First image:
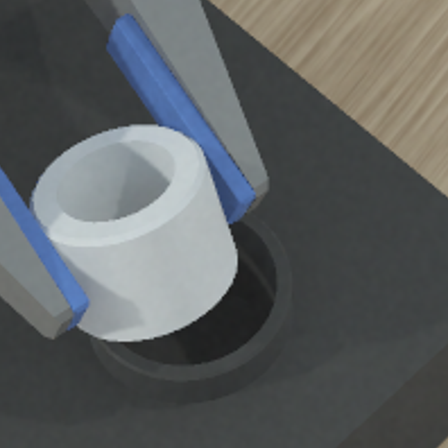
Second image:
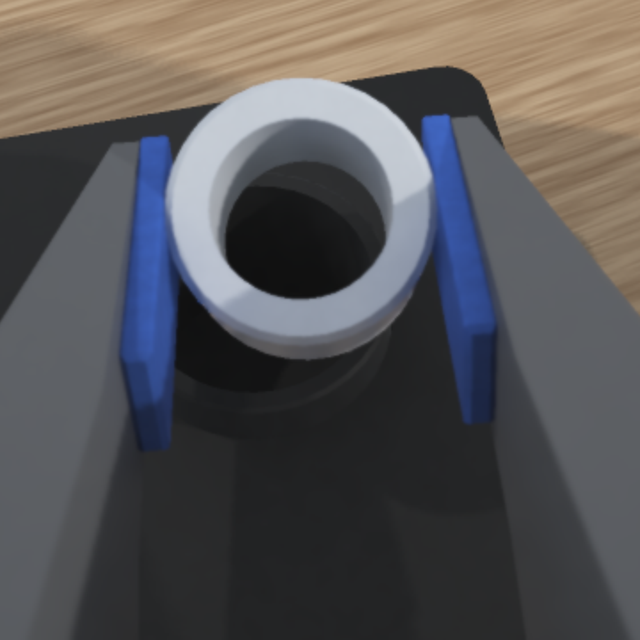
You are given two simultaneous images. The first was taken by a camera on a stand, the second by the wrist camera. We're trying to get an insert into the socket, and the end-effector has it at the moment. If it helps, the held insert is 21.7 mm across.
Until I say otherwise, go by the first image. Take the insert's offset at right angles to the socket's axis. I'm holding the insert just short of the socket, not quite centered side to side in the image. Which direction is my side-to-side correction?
Rightward.
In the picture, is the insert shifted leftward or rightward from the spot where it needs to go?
It's shifted leftward.
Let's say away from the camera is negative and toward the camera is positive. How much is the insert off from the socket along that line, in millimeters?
+2.5 mm
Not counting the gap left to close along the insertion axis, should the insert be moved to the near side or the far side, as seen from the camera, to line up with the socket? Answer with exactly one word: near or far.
far
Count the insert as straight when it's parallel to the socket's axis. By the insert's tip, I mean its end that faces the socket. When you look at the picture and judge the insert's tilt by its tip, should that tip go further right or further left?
The tip should go further left.
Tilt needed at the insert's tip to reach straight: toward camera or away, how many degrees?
Away, 20°
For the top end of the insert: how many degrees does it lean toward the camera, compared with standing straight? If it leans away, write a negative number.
-20°
